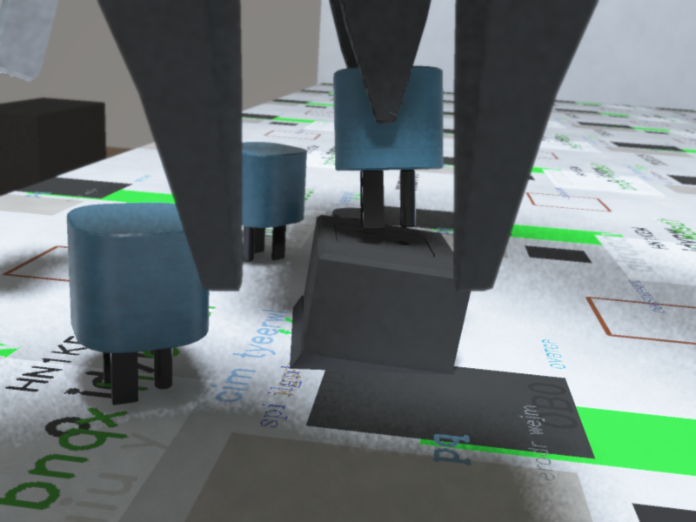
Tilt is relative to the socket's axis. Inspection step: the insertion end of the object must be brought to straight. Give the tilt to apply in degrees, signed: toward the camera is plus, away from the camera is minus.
-9°
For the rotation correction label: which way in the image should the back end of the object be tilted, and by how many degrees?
Right, 12°
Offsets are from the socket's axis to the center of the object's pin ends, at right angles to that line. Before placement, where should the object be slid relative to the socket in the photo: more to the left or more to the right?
It should be slid more to the left.
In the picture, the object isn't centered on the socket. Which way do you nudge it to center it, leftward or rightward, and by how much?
Leftward, 1 mm
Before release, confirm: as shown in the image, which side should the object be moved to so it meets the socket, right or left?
Left
